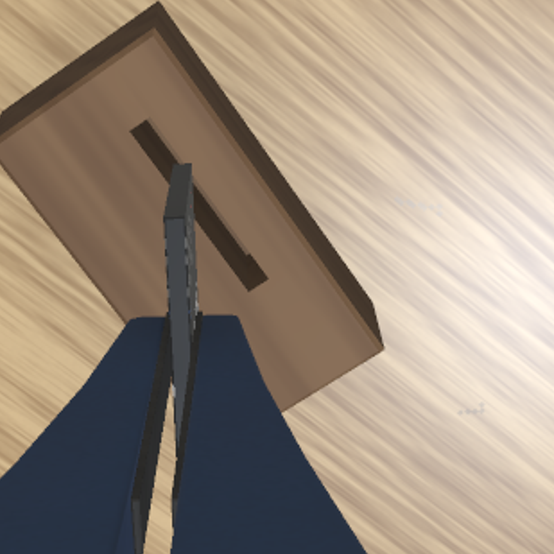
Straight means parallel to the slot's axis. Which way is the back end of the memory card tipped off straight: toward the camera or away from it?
The back end is tipped toward the camera.

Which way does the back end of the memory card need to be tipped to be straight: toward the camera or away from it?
The back end needs to be tipped away from the camera.

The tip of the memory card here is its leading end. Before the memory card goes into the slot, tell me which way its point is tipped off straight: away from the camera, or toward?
Away

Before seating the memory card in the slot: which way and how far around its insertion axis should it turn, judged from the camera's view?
counterclockwise 32°

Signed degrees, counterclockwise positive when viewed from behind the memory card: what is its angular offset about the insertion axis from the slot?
-32

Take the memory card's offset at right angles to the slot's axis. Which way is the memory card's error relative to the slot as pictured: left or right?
Left

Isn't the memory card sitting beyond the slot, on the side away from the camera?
Yes

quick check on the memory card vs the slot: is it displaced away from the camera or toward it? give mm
away from the camera, 4.5 mm

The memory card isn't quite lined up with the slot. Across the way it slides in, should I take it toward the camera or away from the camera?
toward
